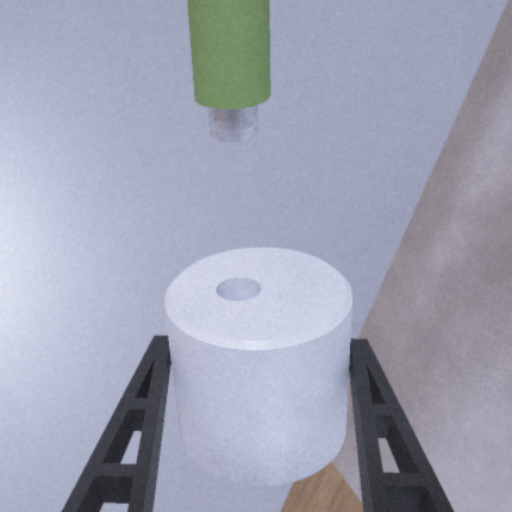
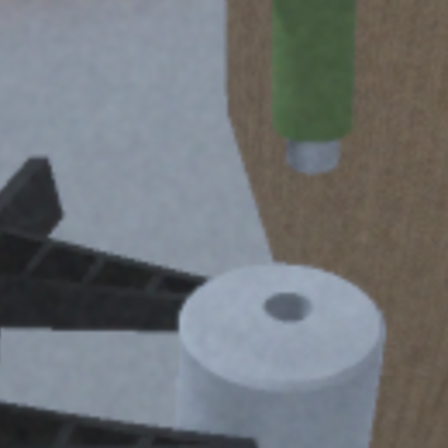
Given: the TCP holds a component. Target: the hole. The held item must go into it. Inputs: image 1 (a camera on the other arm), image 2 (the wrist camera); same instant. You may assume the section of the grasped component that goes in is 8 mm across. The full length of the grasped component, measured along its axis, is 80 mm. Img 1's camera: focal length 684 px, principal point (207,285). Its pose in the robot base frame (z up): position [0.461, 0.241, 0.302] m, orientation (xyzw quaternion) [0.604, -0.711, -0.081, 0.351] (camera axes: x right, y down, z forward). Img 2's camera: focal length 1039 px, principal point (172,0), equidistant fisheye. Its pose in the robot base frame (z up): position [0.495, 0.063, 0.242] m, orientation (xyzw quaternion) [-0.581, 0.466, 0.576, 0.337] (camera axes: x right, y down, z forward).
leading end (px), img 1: (234,133)
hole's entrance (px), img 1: (238,288)
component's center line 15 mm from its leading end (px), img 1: (230,39)
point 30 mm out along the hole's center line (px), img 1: (230,129)
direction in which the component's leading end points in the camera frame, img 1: [0.06, 0.83, 0.56]
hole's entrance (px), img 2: (288,307)
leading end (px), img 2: (312,161)
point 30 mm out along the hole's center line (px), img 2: (299,149)
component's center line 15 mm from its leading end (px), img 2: (313,71)
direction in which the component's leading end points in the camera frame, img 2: [0.04, 0.94, 0.33]
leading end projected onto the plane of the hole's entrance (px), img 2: (300,310)
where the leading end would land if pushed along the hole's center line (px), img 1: (241,282)

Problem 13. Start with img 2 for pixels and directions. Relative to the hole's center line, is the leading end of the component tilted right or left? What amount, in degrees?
3 deg right

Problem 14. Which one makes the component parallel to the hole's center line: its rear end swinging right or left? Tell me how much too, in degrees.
3 deg right

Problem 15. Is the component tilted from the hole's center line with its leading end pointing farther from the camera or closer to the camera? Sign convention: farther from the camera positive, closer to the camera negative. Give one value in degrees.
0

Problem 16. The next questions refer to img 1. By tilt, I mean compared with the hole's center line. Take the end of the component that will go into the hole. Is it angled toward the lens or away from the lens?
Away from the lens

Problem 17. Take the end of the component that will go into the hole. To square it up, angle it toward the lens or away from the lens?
Toward the lens
